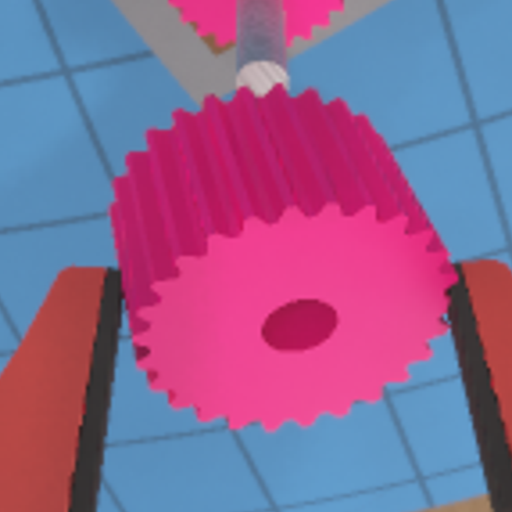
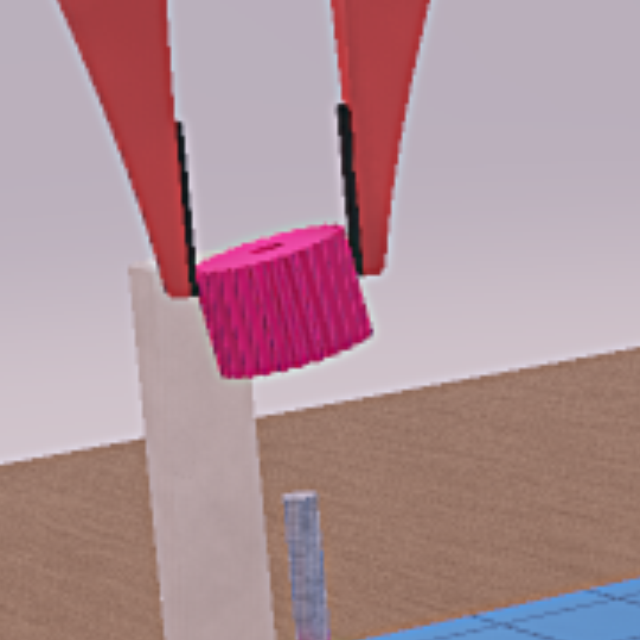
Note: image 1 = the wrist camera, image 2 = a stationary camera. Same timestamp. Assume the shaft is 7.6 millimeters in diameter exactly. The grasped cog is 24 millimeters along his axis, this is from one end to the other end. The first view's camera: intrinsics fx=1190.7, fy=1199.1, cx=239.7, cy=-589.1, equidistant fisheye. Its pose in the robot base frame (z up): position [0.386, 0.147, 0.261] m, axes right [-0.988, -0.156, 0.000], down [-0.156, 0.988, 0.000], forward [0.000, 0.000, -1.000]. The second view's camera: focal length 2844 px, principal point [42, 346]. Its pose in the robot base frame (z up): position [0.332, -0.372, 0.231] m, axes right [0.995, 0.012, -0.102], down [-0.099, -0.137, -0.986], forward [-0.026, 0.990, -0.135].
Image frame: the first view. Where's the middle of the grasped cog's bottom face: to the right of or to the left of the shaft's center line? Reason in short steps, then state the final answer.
Leading end at [253, 199], shaft at [262, 82]
Gap along the axis ≈ 31.4 mm
Pushed straight on, it lands at [251, 69]
Its miss has a component of 10.5 px to the left
Scale that way ≈ 7.03 px/mm
Offset = 10.5 / 7.03 = 1.5 mm
=> left
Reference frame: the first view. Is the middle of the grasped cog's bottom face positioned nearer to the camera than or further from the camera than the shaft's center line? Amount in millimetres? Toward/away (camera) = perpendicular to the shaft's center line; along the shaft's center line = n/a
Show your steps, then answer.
The first view: leading end at [253, 199], shaft at [262, 82]
The second view: leading end at [296, 353], shaft at [300, 495]
Let g be the gap along the axis, d the offset away from the first view's camera, and s the offset to the right in the first view
s ≈ -1.5 mm
In the first view it looks 14.7 mm out along the axis: 0.53 g + 0.85 d + 0.01 s = 14.7
In the second view it looks 30.4 mm out along the axis: 0.98 g + 0.19 d - 0.05 s = 30.4
Solving: g = 31.4 mm, d = -2.3 mm
=> nearer, 2.3 mm
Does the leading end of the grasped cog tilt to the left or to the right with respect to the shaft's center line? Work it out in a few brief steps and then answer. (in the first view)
Leading end at [253, 199]
20 mm back along its center line: [291, 304]
If it were straight, that would be at [255, 306]
The difference has a component of 36.3 px to the right
At about 9.57 px/mm, that's 36.3 / 9.57 = 3.8 mm
Its rear end leans asin(3.8 / 20) = 11° that way, so its leading end points to the left
=> left
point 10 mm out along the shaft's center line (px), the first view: [263, 120]
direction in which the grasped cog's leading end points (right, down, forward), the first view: [-0.19, 0.00, 0.98]
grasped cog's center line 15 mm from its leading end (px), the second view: [277, 287]
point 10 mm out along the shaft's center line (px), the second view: [296, 449]
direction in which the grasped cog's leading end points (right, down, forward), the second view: [0.29, 0.94, 0.16]
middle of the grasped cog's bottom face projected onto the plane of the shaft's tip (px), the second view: [309, 495]
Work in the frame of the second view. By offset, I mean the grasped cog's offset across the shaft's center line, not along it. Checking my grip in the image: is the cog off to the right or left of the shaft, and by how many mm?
Right, 2.0 mm
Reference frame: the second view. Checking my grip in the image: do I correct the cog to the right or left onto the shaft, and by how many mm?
Left, 2.0 mm
